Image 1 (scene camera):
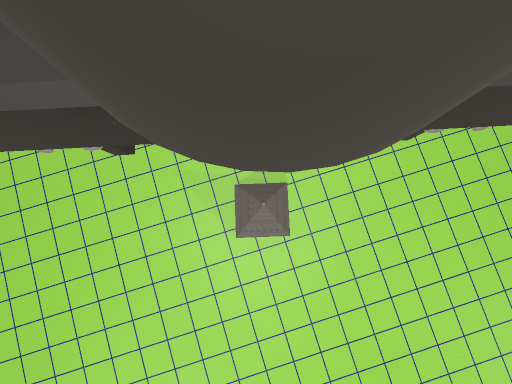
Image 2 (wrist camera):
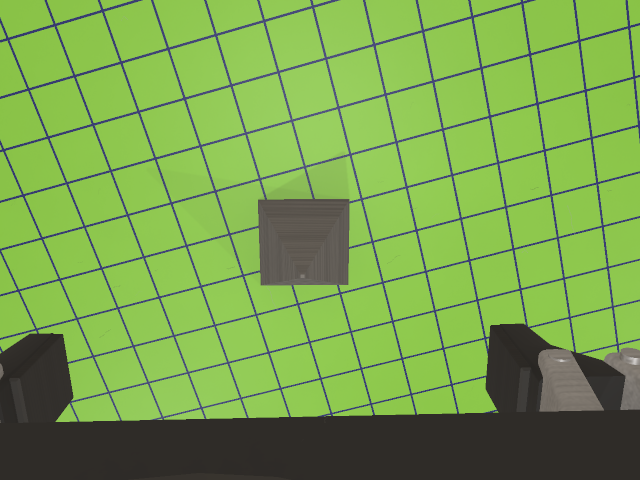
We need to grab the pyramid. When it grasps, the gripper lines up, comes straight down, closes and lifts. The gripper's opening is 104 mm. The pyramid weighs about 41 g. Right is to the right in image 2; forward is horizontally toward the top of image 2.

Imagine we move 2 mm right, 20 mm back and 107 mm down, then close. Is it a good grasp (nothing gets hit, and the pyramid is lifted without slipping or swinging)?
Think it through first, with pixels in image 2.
Open fingertips: (182, 285) and (414, 280)
Their height above the table: 62 mm
Way in: clear.
Between the pads: nothing. They close 9 mm short of it.
Answer: No
